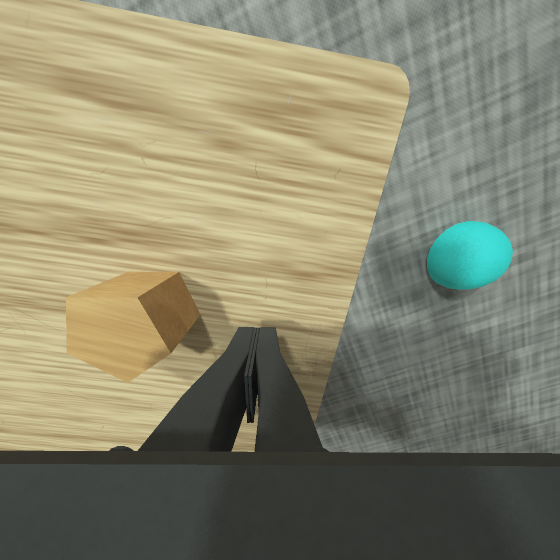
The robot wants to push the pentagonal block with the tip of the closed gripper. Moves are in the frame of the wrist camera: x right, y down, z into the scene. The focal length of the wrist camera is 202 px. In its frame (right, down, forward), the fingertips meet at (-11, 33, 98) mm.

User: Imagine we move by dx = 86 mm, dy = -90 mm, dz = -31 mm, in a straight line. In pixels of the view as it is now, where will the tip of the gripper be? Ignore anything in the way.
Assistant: (507, 106)

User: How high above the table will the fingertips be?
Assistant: 16 mm

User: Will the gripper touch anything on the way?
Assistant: No

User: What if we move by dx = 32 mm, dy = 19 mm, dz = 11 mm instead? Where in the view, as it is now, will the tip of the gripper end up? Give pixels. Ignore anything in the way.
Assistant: (319, 376)
